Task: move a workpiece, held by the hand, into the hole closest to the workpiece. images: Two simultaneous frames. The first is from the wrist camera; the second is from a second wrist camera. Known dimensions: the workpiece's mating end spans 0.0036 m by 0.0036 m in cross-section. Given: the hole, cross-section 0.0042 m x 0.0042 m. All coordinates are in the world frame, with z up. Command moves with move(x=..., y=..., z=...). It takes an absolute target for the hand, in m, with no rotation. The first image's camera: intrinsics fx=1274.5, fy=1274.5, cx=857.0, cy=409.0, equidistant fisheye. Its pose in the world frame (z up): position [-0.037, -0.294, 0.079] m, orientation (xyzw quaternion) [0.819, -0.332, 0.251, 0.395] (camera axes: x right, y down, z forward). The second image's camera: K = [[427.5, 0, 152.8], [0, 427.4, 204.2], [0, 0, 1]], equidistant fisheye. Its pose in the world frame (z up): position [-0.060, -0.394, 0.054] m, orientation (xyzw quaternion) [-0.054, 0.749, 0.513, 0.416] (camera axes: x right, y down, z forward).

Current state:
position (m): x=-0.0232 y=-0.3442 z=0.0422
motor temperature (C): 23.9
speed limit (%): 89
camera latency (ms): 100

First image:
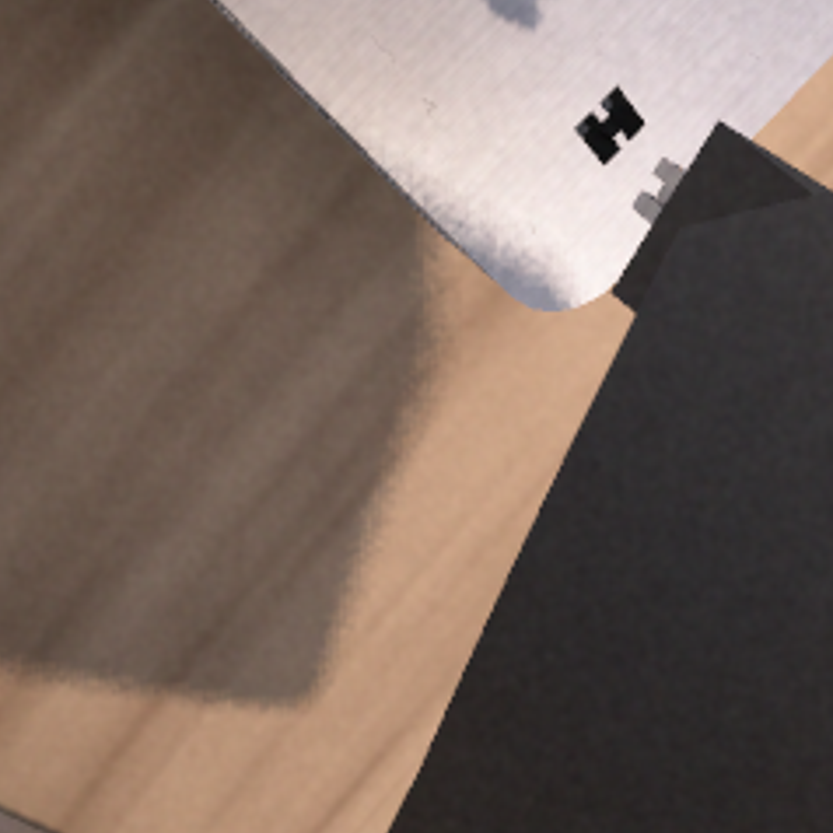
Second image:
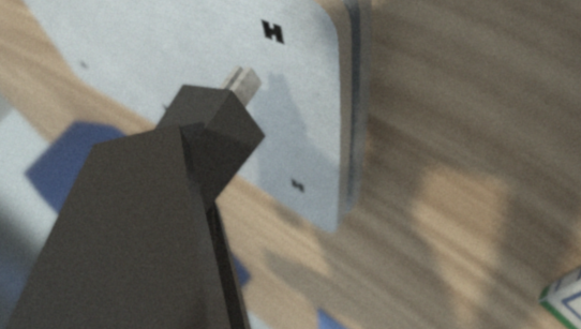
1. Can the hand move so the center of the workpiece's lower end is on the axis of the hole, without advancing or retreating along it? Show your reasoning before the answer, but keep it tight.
Now at x=-0.0232 y=-0.3442 z=0.0422
Move by x=0.0020 y=-0.0008 z=0.0000
x: -0.0232 + 0.0020 = -0.0212
y: -0.3442 - 0.0008 = -0.3450
z: 0.0422 + 0.0000 = 0.0422
Answer: move(x=-0.0212, y=-0.3450, z=0.0422)

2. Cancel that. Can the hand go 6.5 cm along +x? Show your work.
Now at x=-0.0232 y=-0.3442 z=0.0422
Move by x=0.0650 y=0.0000 z=0.0000
x: -0.0232 + 0.0650 = 0.0418
y: -0.3442 + 0.0000 = -0.3442
z: 0.0422 + 0.0000 = 0.0422
Answer: move(x=0.0418, y=-0.3442, z=0.0422)

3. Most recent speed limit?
89%
